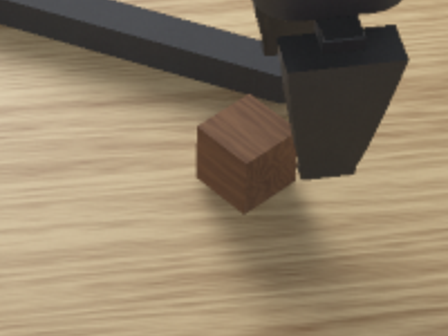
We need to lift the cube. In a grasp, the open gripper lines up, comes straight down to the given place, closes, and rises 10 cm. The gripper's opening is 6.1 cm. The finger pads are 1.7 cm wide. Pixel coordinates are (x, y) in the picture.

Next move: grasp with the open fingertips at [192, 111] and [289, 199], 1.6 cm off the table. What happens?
It's held firmly, and lifts cleanly.
